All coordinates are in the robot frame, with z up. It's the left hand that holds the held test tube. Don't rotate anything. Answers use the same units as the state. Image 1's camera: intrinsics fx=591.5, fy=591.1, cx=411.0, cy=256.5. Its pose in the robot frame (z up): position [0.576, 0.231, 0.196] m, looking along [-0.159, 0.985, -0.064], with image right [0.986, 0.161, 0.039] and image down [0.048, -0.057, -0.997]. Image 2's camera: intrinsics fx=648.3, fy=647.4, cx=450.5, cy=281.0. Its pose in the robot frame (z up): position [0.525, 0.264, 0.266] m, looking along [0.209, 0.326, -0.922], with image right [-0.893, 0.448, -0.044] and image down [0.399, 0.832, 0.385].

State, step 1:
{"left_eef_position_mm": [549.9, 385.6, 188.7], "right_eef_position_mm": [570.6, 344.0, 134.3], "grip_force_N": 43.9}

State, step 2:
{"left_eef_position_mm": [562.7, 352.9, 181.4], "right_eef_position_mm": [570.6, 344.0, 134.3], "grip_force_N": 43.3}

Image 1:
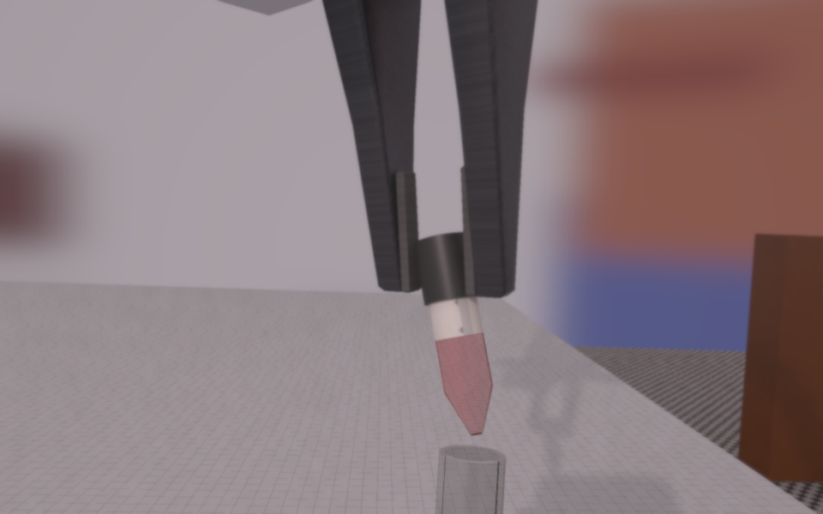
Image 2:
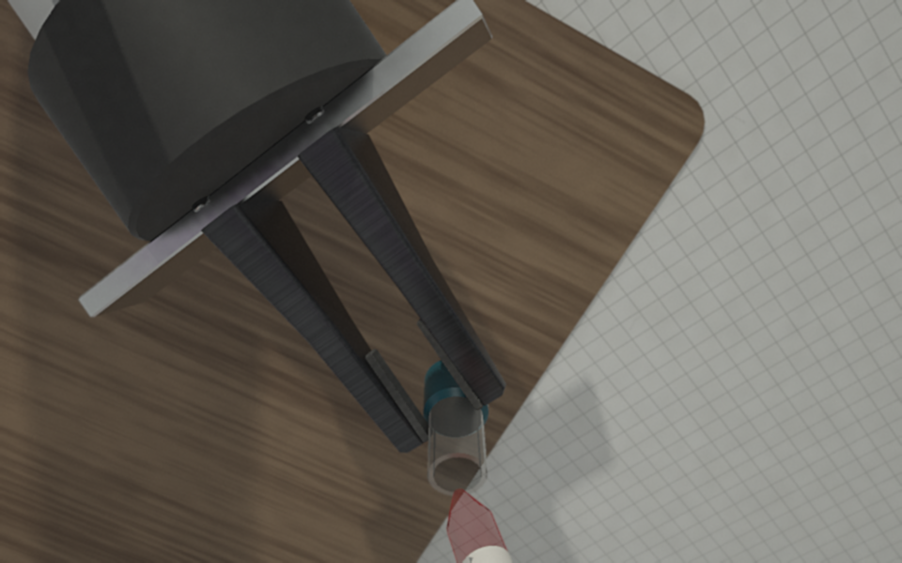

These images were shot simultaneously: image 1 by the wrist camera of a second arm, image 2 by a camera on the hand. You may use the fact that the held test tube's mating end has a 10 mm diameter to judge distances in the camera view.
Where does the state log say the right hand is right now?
[570.6, 344.0, 134.3]
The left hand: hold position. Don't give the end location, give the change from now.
[0.0, 0.0, 0.0]
